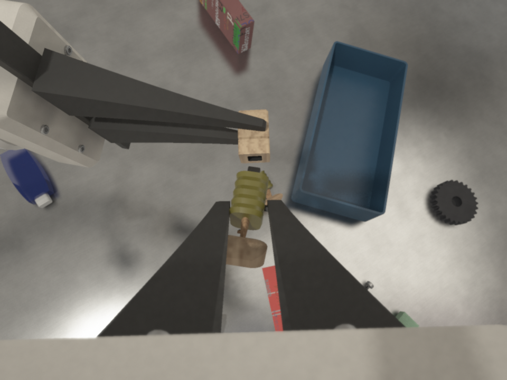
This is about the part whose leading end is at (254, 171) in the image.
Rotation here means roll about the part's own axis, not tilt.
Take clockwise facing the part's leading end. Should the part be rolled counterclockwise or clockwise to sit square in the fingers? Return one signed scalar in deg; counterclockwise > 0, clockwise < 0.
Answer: -2
